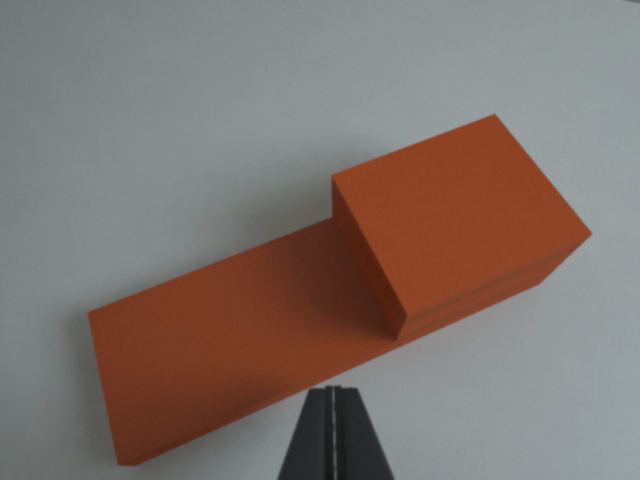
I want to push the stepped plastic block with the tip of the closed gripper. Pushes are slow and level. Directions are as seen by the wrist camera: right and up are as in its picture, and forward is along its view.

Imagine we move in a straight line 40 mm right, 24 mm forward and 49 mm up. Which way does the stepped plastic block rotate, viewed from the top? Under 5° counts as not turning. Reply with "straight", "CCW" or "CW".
CCW
